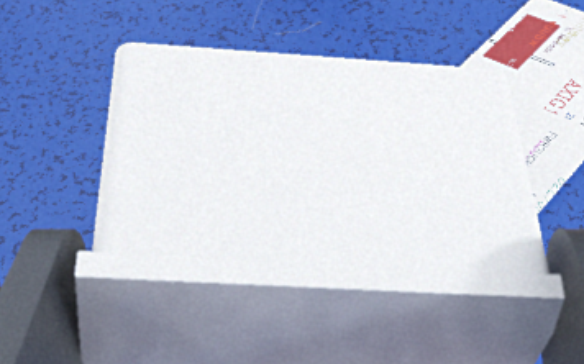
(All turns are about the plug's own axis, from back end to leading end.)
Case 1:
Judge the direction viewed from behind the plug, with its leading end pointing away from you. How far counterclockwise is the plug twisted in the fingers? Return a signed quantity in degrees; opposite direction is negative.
-8
